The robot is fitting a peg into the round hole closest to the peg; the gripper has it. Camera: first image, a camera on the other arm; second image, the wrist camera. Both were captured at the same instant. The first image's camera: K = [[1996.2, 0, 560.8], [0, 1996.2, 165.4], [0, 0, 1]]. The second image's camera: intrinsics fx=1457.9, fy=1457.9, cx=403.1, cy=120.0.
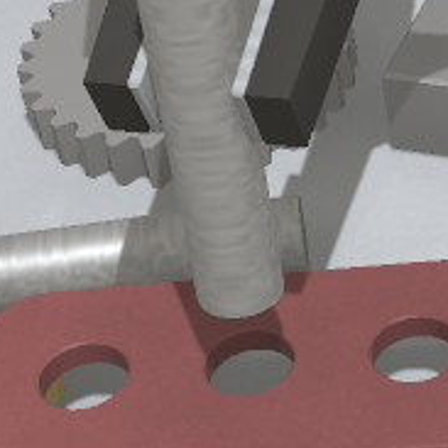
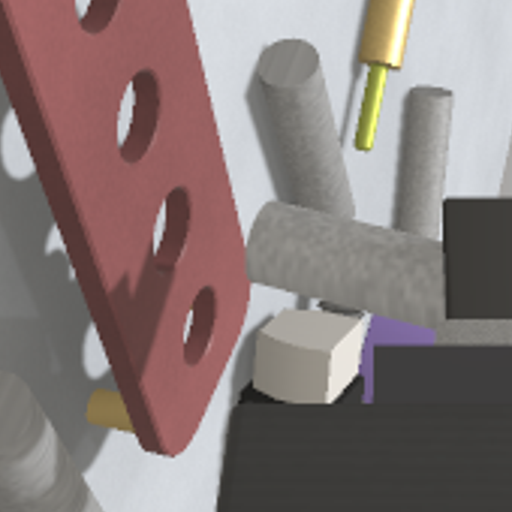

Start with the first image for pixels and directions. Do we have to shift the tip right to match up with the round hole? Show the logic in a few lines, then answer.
Tip at [240, 289], round hole at [248, 360]
Gap along the axis ≈ 12.4 mm
Pushed straight in, it lands at [256, 361]
Its miss has a component of 7.7 px right
Scale that way ≈ 8.14 px/mm
Offset = 7.7 / 8.14 = 0.9 mm
Answer: No

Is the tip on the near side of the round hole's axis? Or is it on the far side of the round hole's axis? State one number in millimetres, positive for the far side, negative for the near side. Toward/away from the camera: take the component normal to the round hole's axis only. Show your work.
The first image: tip at [240, 289], round hole at [248, 360]
The second image: tip at [263, 241], round hole at [173, 230]
Let g be the gap along the axis, d the offset away from the first image's camera, and s the offset to the right in the first image
s ≈ 0.9 mm
In the first image it looks 8.6 mm out along the axis: 0.71 g + 0.7 d = 8.6
In the second image it looks 11.2 mm out along the axis: 0.92 g - 0.15 d - 0.35 s = 11.2
Solving: g = 12.5 mm, d = -0.4 mm
Answer: -0.4

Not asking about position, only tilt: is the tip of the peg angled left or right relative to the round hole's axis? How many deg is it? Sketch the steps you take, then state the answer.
Tip at [240, 289]
30 mm back along its center line: [202, 82]
If it were straight, that would be at [196, 95]
The difference has a component of 8.0 px right
At about 9.11 px/mm, that's 8.0 / 9.11 = 0.9 mm
Its back end leans asin(0.9 / 30) = 2° that way, so its tip points left
Answer: Left, 2°

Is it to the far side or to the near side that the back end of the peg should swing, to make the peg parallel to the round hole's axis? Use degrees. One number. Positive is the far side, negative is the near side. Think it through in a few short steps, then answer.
If it were straight, the peg would be seen about 47° from end-on
It's seen about 52° from end-on
Its back end leans 52 - 47 = 5° to the far side, so its tip points to the near side
Answer: -5
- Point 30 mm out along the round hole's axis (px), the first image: [207, 179]
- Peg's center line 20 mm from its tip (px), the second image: [413, 279]
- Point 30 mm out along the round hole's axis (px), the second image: [398, 273]
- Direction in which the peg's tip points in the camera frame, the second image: [-0.93, -0.20, 0.31]
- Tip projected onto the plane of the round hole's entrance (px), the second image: [172, 224]

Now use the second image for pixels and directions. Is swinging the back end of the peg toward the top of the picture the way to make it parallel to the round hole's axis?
Yes

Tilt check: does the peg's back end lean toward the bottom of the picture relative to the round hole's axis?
Yes
